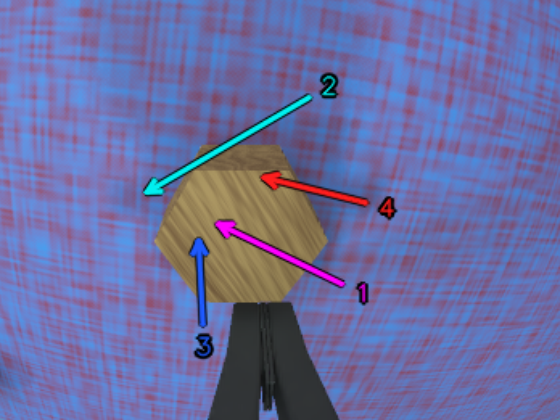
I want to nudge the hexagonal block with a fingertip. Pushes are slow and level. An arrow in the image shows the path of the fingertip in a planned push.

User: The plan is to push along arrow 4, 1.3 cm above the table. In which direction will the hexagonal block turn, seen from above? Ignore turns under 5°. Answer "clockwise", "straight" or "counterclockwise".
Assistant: counterclockwise

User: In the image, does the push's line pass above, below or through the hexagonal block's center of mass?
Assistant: Above it

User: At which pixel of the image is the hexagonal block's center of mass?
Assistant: (240, 222)

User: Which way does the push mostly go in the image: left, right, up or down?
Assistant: left

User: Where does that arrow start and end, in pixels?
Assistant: From (365, 202) to (264, 177)
